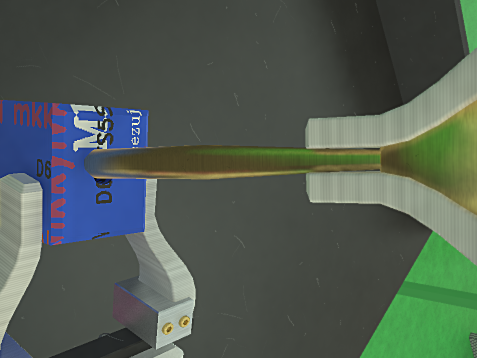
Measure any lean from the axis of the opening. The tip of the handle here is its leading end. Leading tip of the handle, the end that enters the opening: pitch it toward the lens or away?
Away

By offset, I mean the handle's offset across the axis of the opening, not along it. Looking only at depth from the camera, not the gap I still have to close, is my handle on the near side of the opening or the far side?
It's on the near side.

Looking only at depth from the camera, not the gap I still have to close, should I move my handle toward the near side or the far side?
Toward the far side.

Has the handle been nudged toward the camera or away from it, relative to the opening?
Toward it

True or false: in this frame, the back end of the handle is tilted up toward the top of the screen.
True

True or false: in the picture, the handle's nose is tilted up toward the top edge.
False

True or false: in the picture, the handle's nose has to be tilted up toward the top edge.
True

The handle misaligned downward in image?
No
